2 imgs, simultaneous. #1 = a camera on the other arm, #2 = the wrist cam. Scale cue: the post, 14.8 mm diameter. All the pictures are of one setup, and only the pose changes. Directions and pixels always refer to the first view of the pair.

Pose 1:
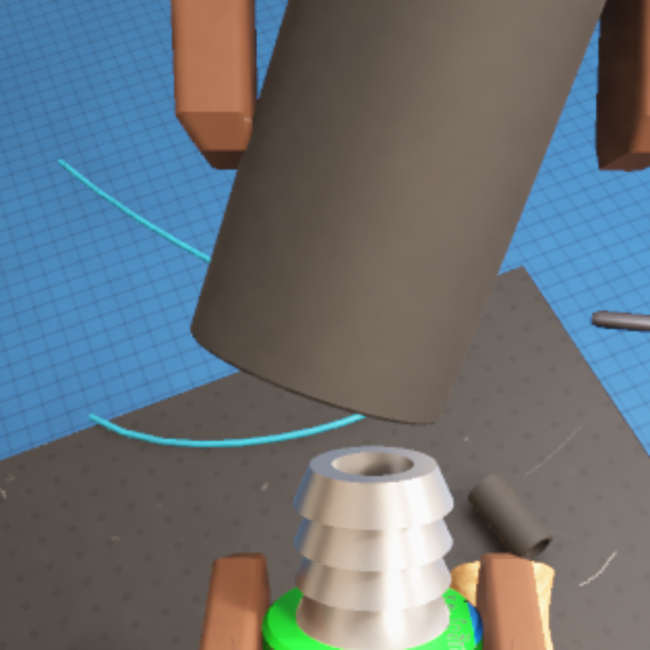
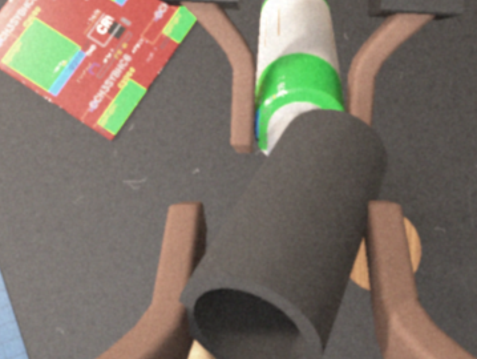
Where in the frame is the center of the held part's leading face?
[317, 374]
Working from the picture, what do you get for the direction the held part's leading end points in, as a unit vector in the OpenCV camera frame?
[-0.34, 0.90, 0.28]

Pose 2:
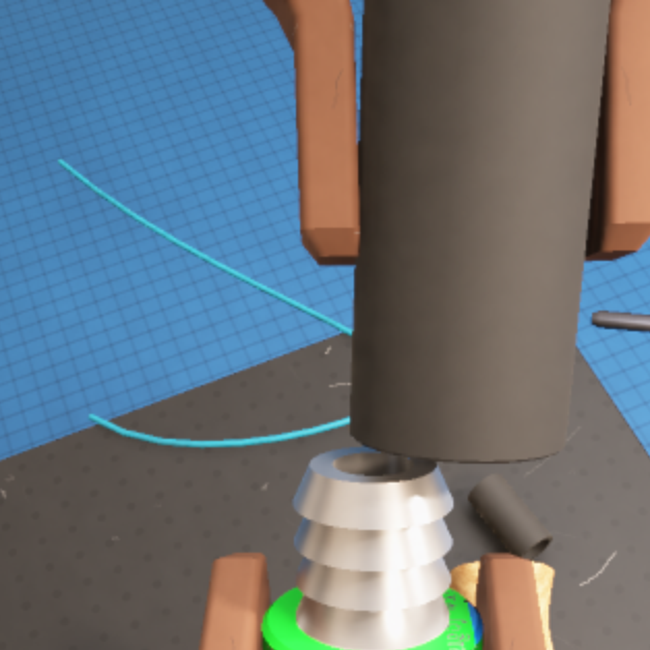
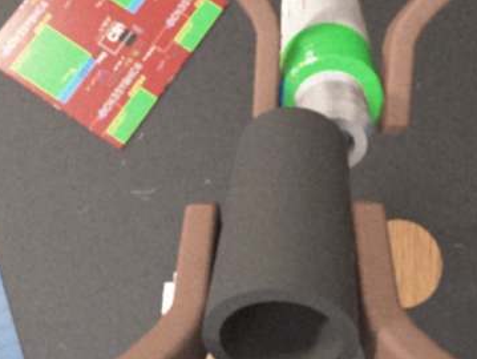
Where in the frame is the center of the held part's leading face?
[456, 438]
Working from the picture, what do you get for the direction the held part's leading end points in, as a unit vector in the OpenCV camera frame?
[-0.04, 0.96, 0.28]
